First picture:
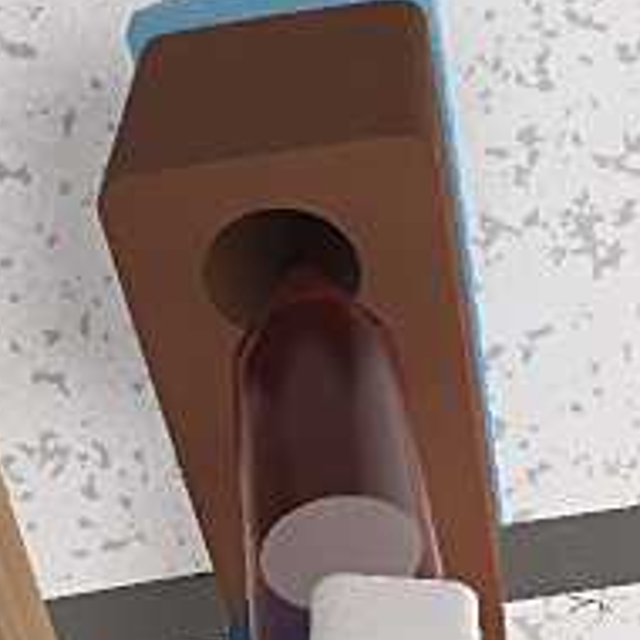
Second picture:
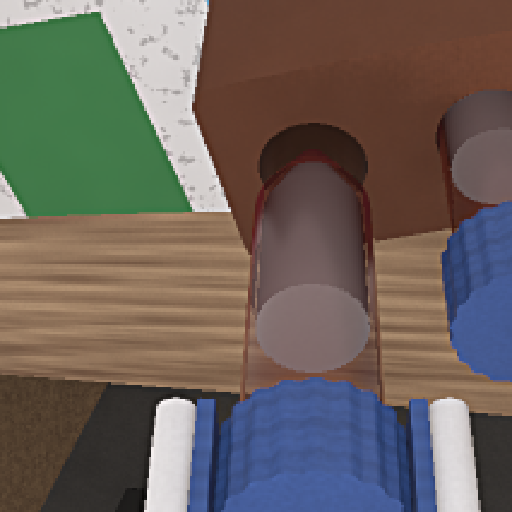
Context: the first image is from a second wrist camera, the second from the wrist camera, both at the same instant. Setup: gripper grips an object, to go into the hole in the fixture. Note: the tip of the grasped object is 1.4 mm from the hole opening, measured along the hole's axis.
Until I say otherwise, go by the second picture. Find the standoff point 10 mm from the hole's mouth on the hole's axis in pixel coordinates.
(313, 202)
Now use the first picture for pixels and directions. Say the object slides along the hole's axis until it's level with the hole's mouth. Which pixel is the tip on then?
(303, 276)
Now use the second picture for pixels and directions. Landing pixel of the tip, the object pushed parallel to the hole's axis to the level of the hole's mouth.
(312, 155)
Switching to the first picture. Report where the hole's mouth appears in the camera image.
(281, 275)
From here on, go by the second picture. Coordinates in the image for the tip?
(312, 160)
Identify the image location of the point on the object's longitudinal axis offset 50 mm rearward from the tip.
(312, 344)
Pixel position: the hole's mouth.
(313, 167)
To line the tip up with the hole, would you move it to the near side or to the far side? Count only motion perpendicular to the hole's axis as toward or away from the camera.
Far side
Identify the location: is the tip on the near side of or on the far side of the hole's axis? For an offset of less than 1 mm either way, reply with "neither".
Near side
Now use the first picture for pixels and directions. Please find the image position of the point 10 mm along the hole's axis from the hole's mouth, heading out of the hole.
(277, 323)
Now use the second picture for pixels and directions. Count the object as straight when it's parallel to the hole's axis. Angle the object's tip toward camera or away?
toward
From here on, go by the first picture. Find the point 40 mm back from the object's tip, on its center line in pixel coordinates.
(334, 508)
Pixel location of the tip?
(303, 282)
